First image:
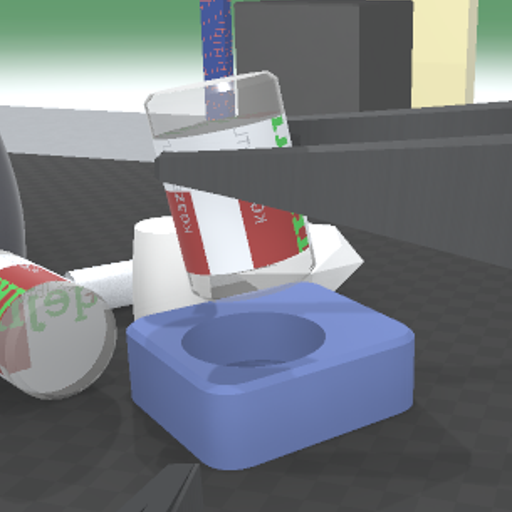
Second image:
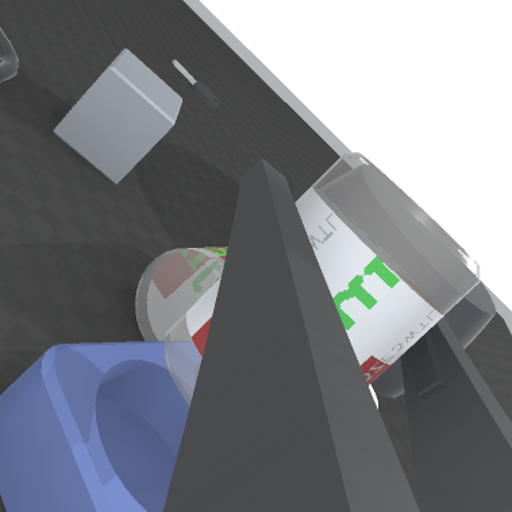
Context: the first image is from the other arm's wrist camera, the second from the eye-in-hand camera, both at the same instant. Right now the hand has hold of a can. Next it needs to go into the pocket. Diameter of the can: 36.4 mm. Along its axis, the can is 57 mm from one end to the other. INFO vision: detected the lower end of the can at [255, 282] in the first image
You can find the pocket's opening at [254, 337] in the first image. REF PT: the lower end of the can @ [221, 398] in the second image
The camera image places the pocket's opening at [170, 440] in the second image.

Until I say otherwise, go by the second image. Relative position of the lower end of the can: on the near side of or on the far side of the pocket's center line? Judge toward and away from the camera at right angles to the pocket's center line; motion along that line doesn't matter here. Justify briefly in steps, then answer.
The second image: leading end at [221, 398], pocket at [170, 440]
The first image: leading end at [255, 282], pocket at [254, 337]
Let g be the gap along the axis, d the offset away from the second image's camera, and s the offset downward in the second image
s ≈ -0.3 mm
In the second image it looks 13.6 mm out along the axis: 0.82 g + 0.58 d = 13.6
In the first image it looks 1.0 mm across the axis (right is positive): -0.71 d + 0.71 s = 1.0
Solving: g = 17.8 mm, d = -1.7 mm
=> near side
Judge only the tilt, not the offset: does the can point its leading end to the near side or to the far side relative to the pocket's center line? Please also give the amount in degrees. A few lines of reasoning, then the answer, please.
If it were straight, the can would be seen about 60° from end-on
It's seen about 70° from end-on
Its back end leans 70 - 60 = 10° to the far side, so its leading end points to the near side
=> near side, 10°
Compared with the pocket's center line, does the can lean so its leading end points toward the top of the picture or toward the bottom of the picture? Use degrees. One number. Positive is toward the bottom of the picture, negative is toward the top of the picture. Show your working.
Leading end at [221, 398]
50 mm back along its center line: [391, 233]
If it were straight, that would be at [402, 252]
The difference has a component of 22.7 px toward the top of the picture
At about 5.24 px/mm, that's 22.7 / 5.24 = 4.3 mm
Its back end leans asin(4.3 / 50) = 5° that way, so its leading end points toward the bottom of the picture
=> 5
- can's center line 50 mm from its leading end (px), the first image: [215, 109]
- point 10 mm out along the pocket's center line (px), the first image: [253, 305]
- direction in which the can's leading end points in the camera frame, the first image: [0.18, 0.94, 0.29]
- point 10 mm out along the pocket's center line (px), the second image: [200, 416]
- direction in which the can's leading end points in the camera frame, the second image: [-0.68, 0.71, 0.15]
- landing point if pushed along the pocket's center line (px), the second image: [166, 442]
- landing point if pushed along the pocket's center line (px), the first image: [257, 338]
